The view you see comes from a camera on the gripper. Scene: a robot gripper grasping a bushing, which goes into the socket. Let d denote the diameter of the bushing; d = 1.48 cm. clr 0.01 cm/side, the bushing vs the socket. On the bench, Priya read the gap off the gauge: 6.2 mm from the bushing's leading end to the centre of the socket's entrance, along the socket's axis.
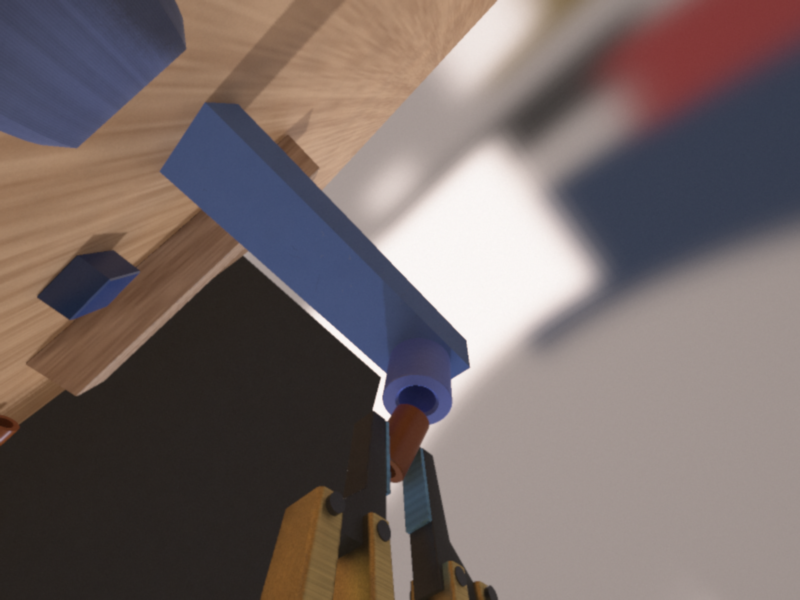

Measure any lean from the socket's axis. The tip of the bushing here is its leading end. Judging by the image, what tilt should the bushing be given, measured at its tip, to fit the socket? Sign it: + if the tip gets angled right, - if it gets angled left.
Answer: -20.8°
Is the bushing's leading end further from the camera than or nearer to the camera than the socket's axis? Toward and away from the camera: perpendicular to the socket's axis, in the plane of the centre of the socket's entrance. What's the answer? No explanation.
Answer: Further
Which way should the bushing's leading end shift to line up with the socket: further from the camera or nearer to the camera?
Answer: Nearer
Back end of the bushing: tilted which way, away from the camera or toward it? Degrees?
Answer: Away from the camera, 4.7°
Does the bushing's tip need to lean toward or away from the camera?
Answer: It needs to lean away from the camera.
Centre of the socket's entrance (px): (416, 401)
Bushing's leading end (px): (411, 418)
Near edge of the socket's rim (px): (418, 387)
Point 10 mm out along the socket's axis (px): (415, 421)
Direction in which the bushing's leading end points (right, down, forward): [0.44, -0.48, 0.76]
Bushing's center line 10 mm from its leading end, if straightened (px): (410, 440)
